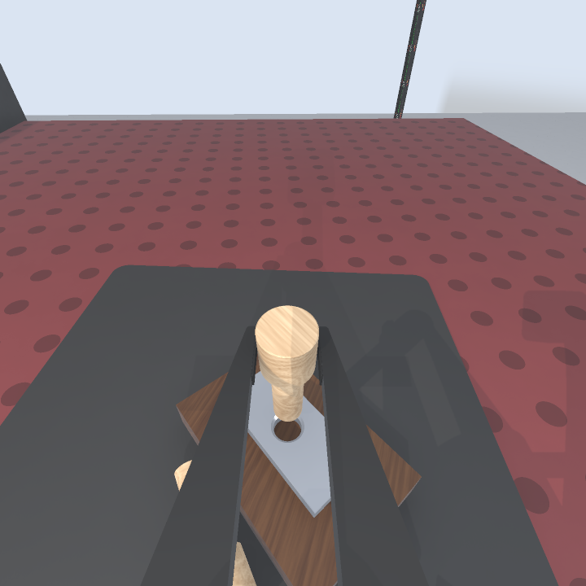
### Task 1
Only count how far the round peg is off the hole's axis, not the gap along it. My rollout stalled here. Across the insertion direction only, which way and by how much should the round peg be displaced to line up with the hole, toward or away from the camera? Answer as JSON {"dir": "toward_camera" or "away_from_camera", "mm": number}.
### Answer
{"dir": "toward_camera", "mm": 4.6}
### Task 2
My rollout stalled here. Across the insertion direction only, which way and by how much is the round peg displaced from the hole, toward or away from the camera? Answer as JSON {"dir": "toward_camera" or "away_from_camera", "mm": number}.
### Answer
{"dir": "away_from_camera", "mm": 4.6}
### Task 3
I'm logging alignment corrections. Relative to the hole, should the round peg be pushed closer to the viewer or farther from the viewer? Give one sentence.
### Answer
It should be pushed closer to the viewer.
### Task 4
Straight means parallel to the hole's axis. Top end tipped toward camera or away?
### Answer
toward
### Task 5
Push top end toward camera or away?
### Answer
away
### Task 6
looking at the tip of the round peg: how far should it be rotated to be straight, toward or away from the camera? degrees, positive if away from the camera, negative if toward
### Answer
-7°
